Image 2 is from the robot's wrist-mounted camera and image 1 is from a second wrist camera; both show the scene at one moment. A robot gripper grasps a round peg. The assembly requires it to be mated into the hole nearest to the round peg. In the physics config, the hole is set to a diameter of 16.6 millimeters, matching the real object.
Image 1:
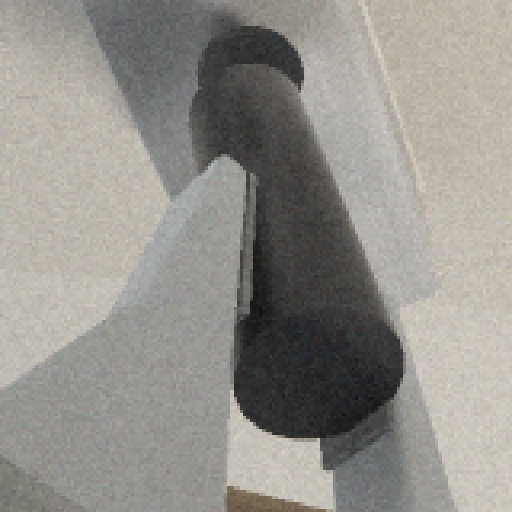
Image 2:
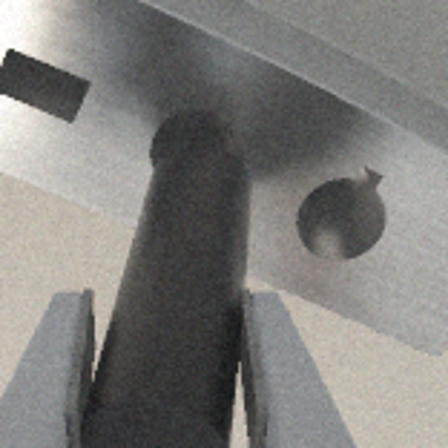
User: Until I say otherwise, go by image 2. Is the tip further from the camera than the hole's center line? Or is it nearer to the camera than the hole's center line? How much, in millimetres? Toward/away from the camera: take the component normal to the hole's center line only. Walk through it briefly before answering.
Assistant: Image 2: tip at [201, 190], hole at [197, 153]
Image 1: tip at [246, 116], hole at [250, 75]
Let g be the gap along the axis, d the offset away from image 2's camera, and s the offset to the right in image 2
s ≈ 0.0 mm
In image 2 it looks 5.8 mm out along the axis: 0.38 g + 0.93 d = 5.8
In image 1 it looks 5.9 mm out along the axis: 0.38 g - 0.77 d - 0.51 s = 5.9
Solving: g = 15.4 mm, d = -0.1 mm
Answer: nearer, 0.1 mm

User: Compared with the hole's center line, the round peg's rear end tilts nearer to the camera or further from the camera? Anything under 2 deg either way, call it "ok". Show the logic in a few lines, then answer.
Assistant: If it were straight, the round peg would be seen about 25° from end-on
It's seen about 31° from end-on
Its rear end leans 31 - 25 = 6° further from the camera, so its tip points nearer to the camera
Answer: further

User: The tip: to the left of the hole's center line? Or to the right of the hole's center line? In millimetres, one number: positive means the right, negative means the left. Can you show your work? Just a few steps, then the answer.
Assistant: Tip at [201, 190], hole at [197, 153]
Gap along the axis ≈ 15.3 mm
Pushed straight in, it lands at [197, 153]
Its miss has a component of 0.0 px to the right
Scale that way ≈ 5.77 px/mm
Offset = 0.0 / 5.77 = 0.0 mm
Answer: 0.0

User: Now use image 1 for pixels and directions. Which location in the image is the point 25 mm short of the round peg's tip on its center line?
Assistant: [272, 207]

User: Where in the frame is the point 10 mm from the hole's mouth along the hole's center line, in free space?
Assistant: [248, 101]

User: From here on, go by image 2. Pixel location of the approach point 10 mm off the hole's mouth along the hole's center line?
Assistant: [199, 177]

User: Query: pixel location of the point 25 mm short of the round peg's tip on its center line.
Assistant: [183, 284]

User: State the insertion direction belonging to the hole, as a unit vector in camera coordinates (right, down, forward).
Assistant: [0.00, -0.55, 0.83]

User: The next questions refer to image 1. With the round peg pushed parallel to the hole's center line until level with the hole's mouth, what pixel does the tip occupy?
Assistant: [250, 75]

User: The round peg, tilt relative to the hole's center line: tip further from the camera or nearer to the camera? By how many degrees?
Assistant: 0 deg
